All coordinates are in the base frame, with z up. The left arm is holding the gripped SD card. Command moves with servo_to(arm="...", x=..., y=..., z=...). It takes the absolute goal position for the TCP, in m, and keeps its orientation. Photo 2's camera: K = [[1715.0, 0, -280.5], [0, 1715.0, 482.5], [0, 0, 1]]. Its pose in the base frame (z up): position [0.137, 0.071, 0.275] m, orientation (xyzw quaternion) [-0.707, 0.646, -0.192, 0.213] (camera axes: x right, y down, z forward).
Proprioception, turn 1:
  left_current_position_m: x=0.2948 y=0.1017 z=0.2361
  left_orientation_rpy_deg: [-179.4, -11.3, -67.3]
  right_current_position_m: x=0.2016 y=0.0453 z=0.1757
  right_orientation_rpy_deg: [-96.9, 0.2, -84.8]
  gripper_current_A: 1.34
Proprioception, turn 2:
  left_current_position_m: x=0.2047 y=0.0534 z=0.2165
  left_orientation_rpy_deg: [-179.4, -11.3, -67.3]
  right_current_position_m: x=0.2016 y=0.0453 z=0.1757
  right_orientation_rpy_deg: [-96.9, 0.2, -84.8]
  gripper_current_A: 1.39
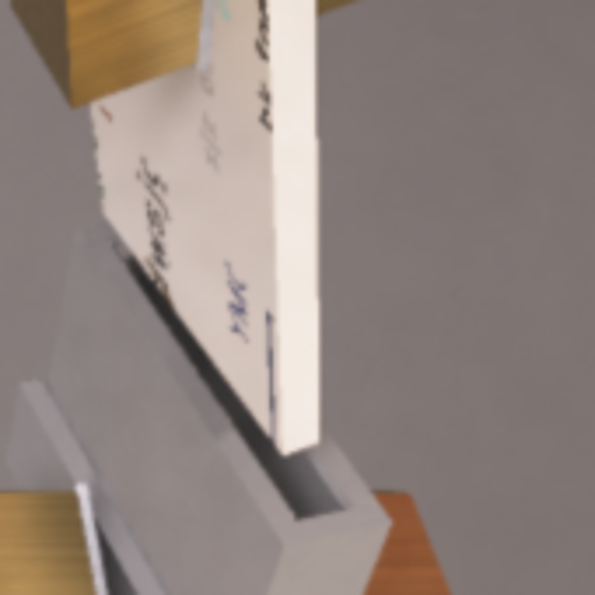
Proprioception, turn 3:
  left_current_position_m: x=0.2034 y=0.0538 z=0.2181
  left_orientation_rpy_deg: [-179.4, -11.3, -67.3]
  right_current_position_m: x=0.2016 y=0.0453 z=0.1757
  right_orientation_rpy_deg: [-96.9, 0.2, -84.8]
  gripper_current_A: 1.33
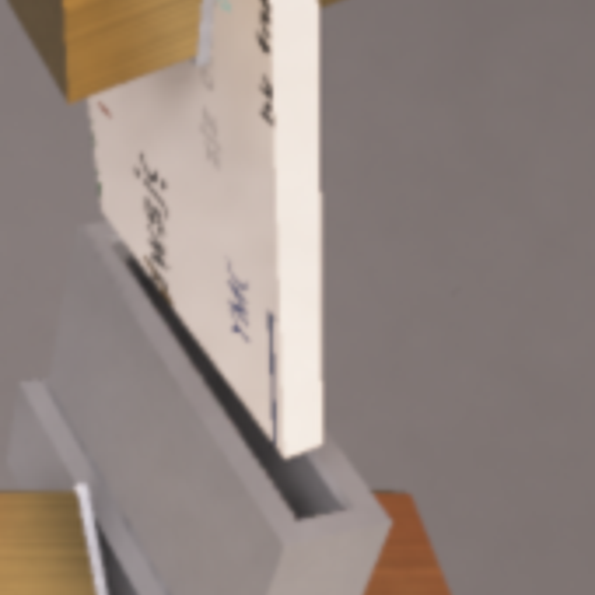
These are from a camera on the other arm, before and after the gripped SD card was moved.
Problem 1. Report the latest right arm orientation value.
[-96.9, 0.2, -84.8]
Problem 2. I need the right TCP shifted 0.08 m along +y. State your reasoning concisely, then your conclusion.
Now at x=0.2016 y=0.0453 z=0.1757
Move by x=0.0000 y=0.0800 z=0.0000
x: 0.2016 + 0.0000 = 0.2016
y: 0.0453 + 0.0800 = 0.1253
z: 0.1757 + 0.0000 = 0.1757
Answer: servo_to(arm="right", x=0.2016, y=0.1253, z=0.1757)
